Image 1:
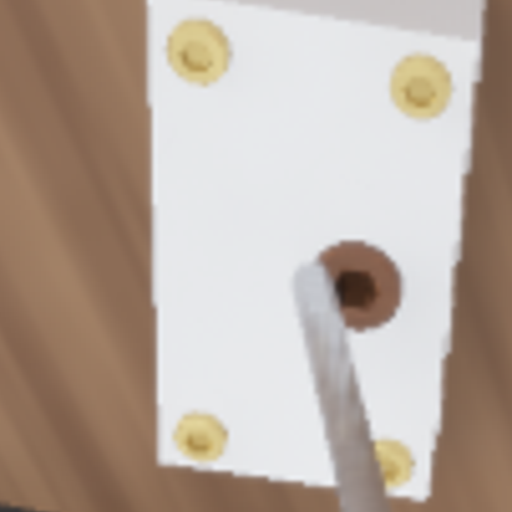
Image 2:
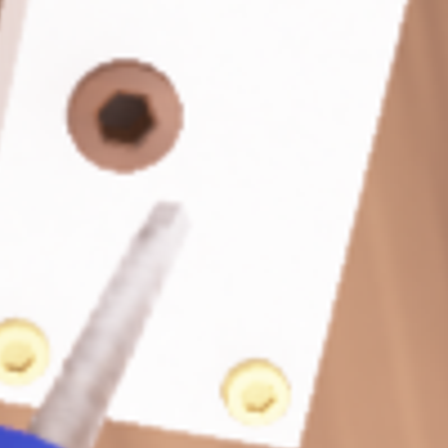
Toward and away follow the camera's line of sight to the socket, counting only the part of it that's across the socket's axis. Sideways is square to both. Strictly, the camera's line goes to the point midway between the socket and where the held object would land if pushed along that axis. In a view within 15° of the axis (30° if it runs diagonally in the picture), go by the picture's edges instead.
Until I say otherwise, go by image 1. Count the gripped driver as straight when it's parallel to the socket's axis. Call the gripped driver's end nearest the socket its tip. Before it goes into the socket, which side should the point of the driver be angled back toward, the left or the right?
It should be angled back toward the right.
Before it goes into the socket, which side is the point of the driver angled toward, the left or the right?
It's angled toward the left.
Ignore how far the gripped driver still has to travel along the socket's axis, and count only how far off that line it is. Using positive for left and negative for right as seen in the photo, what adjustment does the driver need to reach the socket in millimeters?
-5.2 mm
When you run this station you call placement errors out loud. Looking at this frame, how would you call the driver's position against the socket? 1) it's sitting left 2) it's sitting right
1
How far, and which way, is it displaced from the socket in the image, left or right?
5.2 mm left
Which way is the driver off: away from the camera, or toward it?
toward
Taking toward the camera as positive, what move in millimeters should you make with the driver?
-5.7 mm
